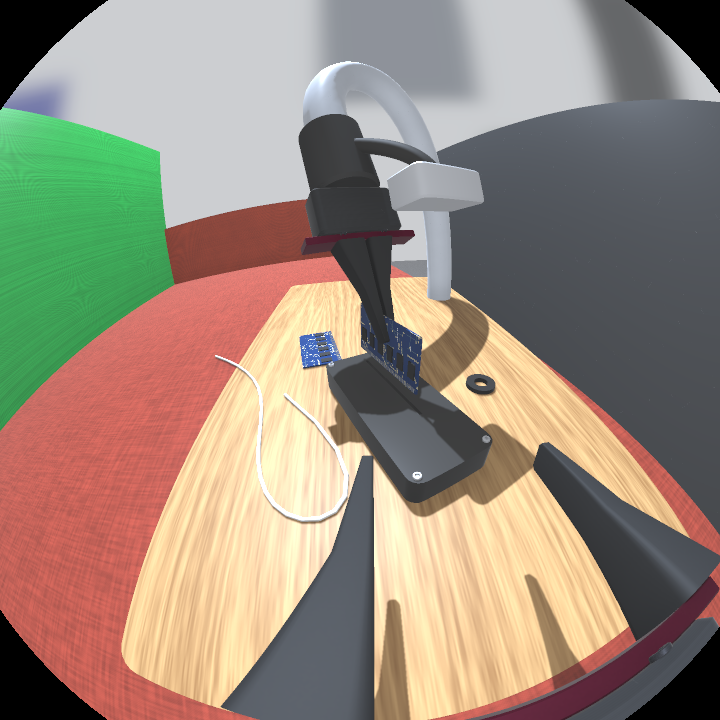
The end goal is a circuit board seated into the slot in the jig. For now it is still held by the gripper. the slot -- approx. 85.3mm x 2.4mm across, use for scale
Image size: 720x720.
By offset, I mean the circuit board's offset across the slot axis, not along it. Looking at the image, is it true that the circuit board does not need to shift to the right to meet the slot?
No

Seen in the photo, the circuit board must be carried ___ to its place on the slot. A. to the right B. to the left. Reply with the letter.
A

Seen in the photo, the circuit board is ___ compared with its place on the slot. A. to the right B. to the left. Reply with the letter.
B

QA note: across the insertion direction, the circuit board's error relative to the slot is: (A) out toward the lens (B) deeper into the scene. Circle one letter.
B

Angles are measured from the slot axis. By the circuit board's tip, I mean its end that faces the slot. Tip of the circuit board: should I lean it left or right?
Right.

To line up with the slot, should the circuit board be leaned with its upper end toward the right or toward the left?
Its upper end should be leaned toward the left.

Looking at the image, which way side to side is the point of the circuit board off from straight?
Left
